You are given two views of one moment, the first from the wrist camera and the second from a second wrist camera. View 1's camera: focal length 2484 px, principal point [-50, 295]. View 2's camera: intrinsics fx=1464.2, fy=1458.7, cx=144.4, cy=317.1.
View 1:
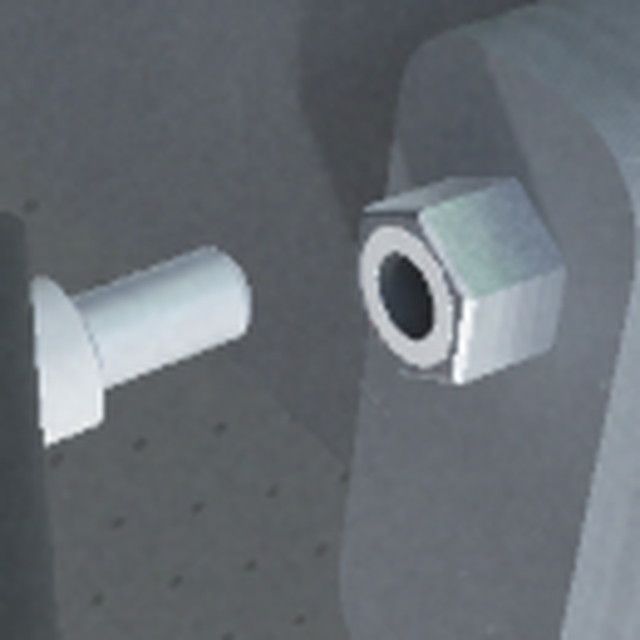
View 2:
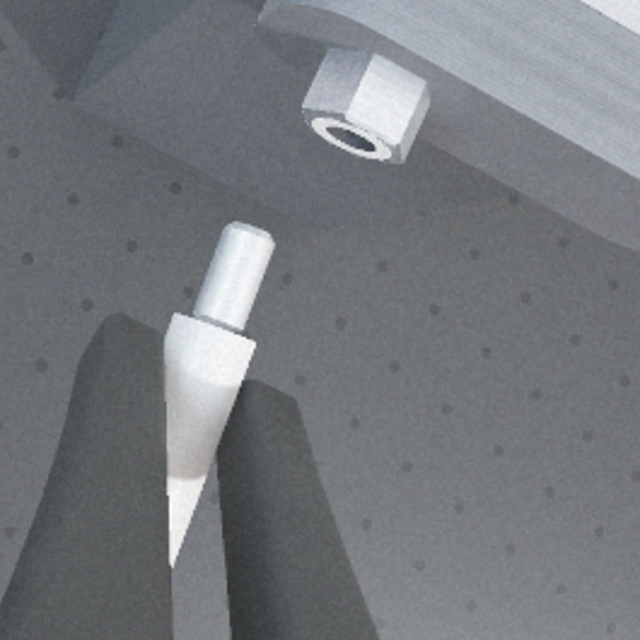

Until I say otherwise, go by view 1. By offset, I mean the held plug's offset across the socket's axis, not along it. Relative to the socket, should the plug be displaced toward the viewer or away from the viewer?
Away from the viewer
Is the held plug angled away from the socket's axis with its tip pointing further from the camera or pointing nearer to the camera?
Nearer
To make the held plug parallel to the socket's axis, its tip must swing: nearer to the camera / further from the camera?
Further
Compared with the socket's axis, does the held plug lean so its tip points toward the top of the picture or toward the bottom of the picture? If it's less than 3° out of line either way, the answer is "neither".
neither
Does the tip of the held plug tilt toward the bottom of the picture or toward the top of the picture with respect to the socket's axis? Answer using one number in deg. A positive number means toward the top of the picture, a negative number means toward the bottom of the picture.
+1
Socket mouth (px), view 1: [406, 296]
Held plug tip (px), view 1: [234, 287]
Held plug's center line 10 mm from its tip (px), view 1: [82, 345]
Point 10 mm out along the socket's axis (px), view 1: [273, 345]
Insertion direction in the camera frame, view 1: [0.87, -0.29, 0.39]
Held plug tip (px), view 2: [252, 228]
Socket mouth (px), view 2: [351, 138]
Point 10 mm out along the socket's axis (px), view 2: [312, 224]
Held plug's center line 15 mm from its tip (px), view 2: [201, 364]
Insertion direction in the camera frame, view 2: [0.42, -0.90, 0.11]
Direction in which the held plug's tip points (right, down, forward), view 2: [0.35, -0.94, 0.03]
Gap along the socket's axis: 13 mm
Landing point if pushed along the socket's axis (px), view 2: [305, 113]
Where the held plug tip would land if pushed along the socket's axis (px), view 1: [417, 222]
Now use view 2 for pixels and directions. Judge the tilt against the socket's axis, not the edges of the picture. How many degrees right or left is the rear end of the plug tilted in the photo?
4° right.
